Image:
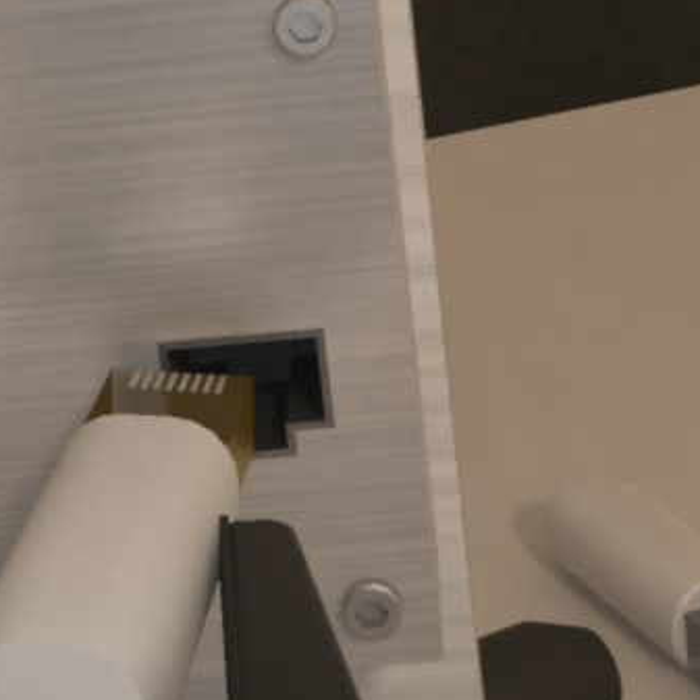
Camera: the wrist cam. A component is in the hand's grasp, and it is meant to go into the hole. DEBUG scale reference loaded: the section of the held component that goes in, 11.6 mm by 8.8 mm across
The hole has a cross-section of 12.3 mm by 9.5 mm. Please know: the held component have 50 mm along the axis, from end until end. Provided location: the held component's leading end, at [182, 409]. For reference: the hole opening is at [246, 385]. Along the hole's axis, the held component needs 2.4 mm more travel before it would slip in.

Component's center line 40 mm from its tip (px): [82, 649]
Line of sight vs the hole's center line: 22 deg
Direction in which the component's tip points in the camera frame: [0.16, -0.22, 0.96]
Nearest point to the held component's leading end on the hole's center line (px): [244, 396]
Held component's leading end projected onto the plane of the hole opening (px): [185, 398]
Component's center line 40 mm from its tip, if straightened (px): [138, 647]
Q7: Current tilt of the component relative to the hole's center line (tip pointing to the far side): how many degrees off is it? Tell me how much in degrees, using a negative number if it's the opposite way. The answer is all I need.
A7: -1
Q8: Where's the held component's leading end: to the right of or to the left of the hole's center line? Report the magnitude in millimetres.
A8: Left, 4.8 mm
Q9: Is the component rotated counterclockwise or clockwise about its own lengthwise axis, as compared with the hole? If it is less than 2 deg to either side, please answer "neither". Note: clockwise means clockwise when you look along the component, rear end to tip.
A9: Clockwise
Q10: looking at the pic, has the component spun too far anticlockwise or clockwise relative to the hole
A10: clockwise
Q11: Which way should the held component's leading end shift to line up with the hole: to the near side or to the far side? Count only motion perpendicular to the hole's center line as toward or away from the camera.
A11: Near side
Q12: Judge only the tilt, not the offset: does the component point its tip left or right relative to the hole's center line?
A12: Right
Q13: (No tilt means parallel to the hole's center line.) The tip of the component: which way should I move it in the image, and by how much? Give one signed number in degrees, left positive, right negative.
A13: 5°
